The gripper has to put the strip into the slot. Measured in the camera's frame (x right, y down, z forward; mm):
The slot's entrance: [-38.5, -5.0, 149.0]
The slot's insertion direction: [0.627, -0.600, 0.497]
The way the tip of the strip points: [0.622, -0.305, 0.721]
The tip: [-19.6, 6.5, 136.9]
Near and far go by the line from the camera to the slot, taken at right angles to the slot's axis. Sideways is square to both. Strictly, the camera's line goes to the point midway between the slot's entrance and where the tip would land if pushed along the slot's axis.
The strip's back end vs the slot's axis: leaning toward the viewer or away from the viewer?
Toward
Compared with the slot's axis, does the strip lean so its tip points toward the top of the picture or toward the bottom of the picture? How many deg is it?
Down, 15 degrees
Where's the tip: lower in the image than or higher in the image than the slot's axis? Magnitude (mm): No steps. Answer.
Lower, 19.2 mm
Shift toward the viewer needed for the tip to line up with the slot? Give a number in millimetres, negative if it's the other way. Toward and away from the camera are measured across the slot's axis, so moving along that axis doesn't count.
-16.2
